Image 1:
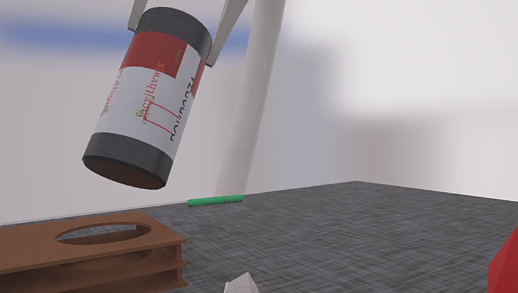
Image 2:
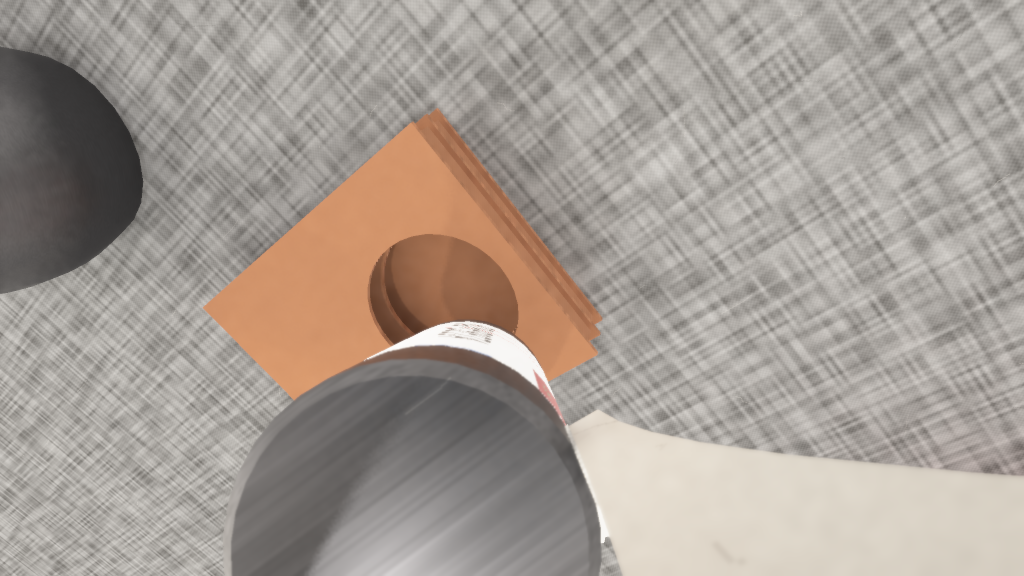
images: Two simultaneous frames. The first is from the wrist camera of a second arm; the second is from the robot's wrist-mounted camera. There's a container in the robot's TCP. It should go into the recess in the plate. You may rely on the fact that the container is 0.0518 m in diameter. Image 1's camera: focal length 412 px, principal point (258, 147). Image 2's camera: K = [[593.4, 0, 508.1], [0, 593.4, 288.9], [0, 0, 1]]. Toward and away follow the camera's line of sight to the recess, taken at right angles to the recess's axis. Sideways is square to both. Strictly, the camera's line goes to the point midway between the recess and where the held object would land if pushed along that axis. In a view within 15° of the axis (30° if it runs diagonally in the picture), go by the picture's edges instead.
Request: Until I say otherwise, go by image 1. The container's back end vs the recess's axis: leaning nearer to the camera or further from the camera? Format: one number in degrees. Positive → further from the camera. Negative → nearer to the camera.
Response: 19
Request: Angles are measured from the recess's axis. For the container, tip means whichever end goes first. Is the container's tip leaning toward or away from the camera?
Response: It's leaning toward the camera.
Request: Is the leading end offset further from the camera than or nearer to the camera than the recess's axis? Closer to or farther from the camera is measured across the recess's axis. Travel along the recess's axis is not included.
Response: Nearer
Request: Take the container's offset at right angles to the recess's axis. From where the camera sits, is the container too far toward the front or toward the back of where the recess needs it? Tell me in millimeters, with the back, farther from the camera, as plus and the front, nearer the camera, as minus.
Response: -19.5 mm
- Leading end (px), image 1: (123, 176)
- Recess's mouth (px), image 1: (105, 232)
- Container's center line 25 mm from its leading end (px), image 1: (137, 139)
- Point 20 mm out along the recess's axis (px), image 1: (104, 201)
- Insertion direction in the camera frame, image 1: [0.02, 1.00, 0.05]
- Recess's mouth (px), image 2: (441, 307)
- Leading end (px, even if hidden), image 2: (467, 399)
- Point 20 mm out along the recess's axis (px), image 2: (423, 334)
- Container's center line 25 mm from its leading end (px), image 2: (461, 416)
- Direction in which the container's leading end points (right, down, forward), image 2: [0.00, 0.00, 1.00]
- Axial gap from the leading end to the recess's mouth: 37.8 mm
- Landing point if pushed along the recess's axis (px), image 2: (493, 339)
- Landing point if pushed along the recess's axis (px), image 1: (126, 237)
